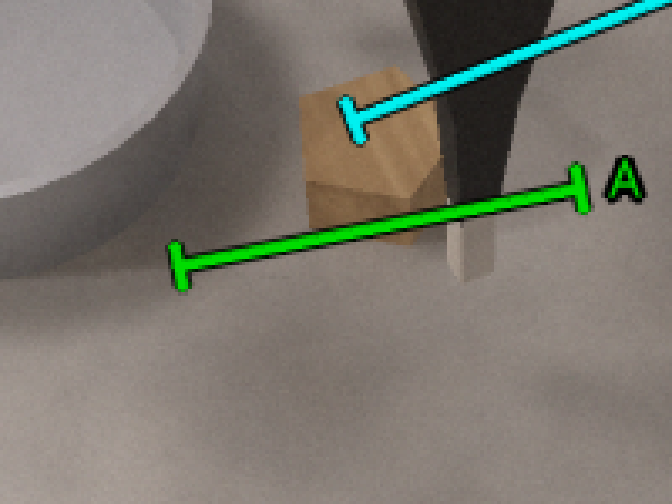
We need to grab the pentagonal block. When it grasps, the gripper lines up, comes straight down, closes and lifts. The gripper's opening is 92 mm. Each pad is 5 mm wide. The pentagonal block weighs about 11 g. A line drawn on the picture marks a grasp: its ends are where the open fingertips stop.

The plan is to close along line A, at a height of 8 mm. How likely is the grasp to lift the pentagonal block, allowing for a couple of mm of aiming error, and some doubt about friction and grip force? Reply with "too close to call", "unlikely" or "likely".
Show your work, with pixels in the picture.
Open fingertips: (179, 266) and (579, 188)
Way in: clear.
The fingers overlap it by 11 mm from their tips.
They only catch its edge, so the first finger pushes it aside.
Answer: unlikely
